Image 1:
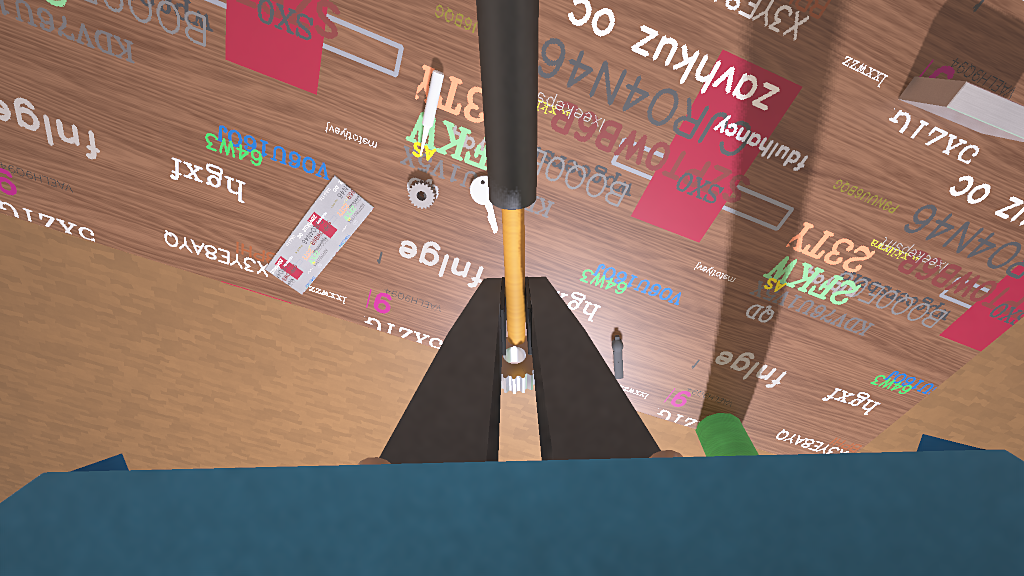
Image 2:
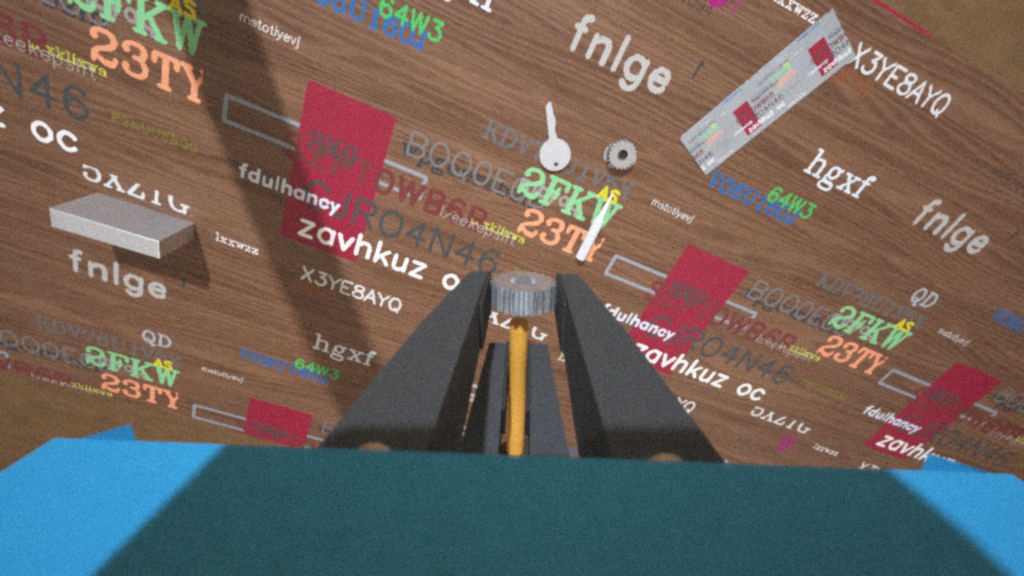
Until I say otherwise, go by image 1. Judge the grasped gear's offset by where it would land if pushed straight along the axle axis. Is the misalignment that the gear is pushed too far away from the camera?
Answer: No
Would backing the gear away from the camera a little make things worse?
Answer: No
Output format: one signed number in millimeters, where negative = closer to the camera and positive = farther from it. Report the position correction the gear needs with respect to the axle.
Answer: 2
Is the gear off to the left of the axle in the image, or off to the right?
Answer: It's off to the left.
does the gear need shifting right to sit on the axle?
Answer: yes
